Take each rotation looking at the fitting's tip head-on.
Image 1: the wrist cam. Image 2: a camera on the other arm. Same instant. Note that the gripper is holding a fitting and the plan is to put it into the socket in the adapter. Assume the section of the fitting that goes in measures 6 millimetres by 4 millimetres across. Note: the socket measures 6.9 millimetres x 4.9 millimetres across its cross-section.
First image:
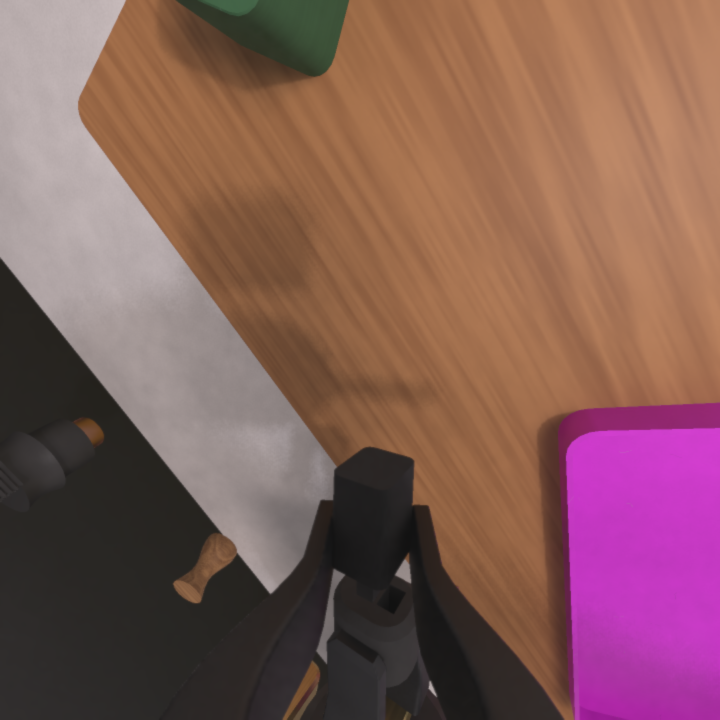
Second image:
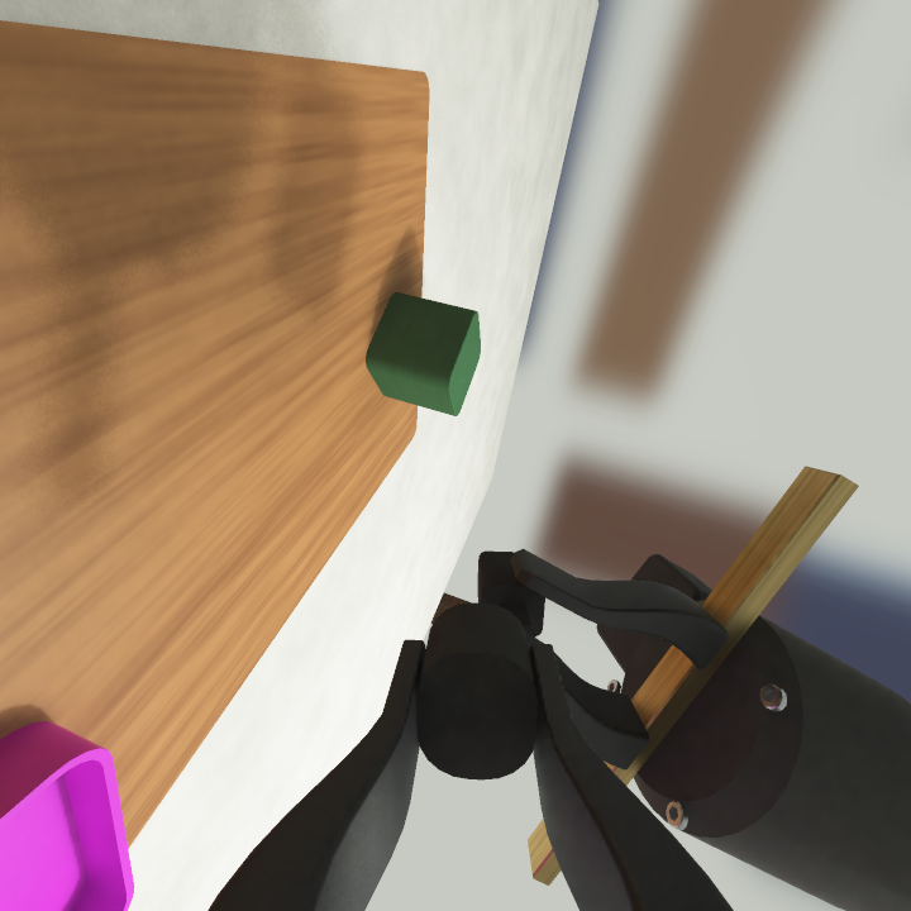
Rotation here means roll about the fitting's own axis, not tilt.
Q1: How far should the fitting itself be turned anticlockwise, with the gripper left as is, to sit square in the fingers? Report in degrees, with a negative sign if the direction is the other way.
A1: -28
